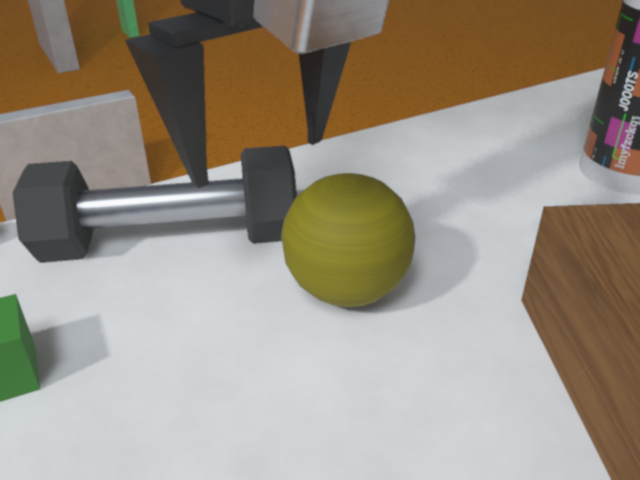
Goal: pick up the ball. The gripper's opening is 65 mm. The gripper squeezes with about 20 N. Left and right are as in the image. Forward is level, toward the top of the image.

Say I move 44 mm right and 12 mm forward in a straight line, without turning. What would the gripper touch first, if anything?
Nothing
